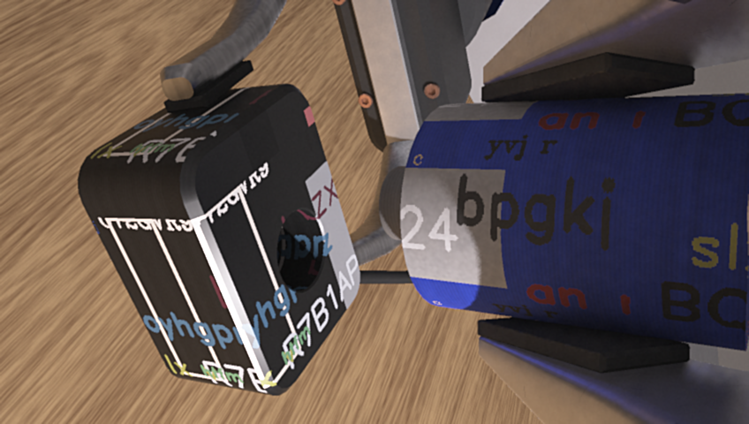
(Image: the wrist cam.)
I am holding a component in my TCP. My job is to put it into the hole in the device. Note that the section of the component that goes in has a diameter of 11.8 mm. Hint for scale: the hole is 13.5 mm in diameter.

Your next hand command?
Tilt the component's tail end 3° toward the top of the picture and 3° away from the viewer, pivoting on its leading end. Move the component 8.1 mm toward the bottom of the picture and 3.9 mm toward the viewer. Then push it straight in.
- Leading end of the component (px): (397, 202)
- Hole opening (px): (302, 250)
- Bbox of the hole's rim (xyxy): [278, 209, 324, 290]
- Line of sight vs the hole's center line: 55°
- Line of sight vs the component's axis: 60°
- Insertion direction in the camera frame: [-0.88, -0.01, 0.48]
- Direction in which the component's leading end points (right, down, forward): [-0.85, -0.05, 0.53]
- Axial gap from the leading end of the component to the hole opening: 15.2 mm
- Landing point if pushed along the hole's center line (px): (317, 202)
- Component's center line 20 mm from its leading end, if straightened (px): (520, 203)
